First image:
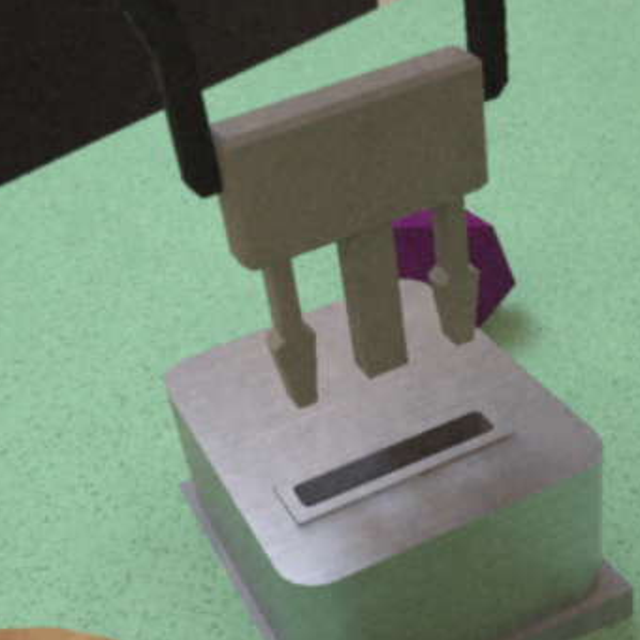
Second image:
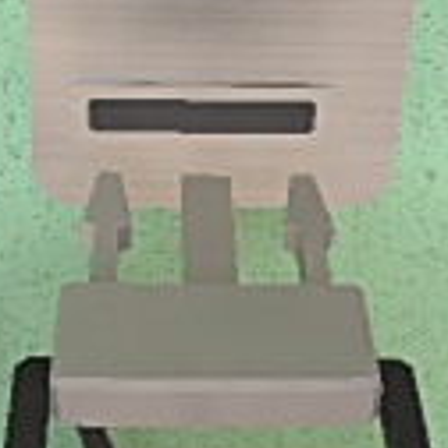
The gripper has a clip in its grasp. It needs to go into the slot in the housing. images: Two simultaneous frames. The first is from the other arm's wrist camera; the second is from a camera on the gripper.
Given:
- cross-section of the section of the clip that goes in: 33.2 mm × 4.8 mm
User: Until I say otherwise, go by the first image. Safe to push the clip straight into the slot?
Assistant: Yes. It's lined up and straight, so slide it straight in.
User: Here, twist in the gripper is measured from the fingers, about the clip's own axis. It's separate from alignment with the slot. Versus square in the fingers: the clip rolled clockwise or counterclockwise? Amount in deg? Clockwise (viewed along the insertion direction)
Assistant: 0°
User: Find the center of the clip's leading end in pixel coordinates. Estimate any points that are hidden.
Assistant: [381, 365]
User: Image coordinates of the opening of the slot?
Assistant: [394, 457]
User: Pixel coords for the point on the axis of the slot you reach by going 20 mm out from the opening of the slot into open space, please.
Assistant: [380, 357]
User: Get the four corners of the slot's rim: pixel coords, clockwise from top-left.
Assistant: [290, 487], [477, 409], [496, 428], [305, 509]
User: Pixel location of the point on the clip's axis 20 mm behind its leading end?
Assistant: [366, 251]
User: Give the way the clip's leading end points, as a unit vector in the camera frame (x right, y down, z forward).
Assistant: [0.16, 0.78, 0.61]
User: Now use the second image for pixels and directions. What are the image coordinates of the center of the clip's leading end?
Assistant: [205, 187]
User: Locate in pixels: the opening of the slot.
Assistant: [201, 116]
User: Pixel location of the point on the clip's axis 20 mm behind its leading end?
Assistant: [209, 278]
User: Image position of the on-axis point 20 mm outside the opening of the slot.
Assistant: [205, 194]
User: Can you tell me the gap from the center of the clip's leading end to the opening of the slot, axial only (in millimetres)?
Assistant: 18
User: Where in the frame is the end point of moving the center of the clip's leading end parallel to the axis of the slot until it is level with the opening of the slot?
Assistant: [201, 116]
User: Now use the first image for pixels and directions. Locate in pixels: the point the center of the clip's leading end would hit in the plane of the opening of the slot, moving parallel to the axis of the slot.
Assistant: [394, 457]
